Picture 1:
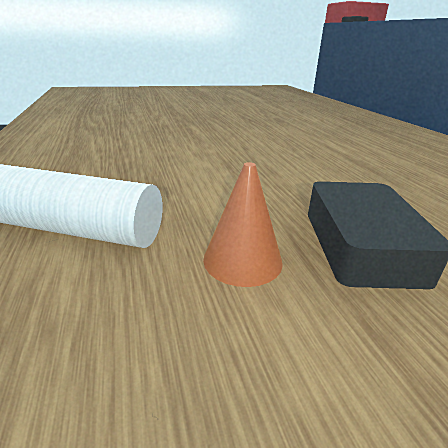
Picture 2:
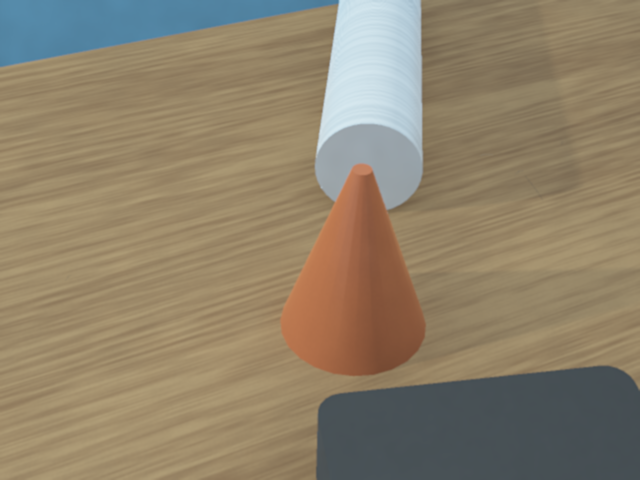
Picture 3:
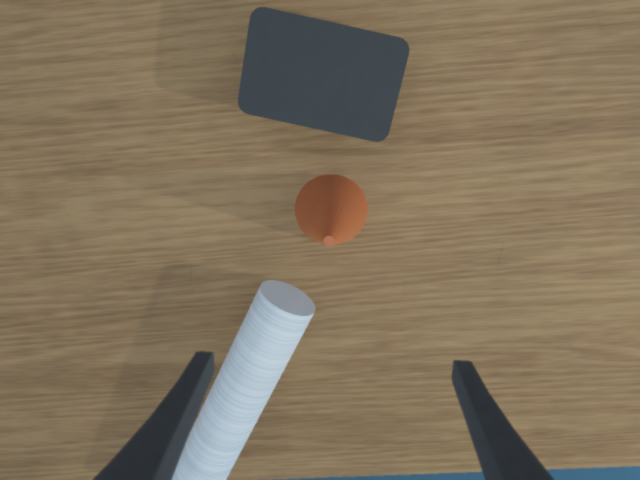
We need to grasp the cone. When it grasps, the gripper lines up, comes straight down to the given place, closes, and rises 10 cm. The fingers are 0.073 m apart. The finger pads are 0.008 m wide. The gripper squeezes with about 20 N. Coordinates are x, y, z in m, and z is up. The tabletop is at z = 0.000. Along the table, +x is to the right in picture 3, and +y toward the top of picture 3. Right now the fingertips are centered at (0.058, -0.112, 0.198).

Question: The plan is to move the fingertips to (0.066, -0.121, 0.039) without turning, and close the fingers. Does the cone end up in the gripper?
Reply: Yes

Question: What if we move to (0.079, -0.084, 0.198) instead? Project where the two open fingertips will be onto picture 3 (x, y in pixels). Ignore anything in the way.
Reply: (279, 280) and (535, 288)

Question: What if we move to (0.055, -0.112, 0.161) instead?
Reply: (231, 305) and (424, 311)

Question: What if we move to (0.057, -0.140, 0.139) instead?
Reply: (248, 340) and (415, 346)

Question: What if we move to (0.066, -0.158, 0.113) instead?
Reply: (278, 345) and (425, 350)

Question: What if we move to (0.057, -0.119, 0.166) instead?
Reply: (235, 328) and (431, 335)

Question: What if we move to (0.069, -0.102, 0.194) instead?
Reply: (251, 325) and (489, 333)

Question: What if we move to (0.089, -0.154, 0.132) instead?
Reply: (322, 360) and (482, 366)

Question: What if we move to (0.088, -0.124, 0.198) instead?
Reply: (314, 395) and (549, 404)
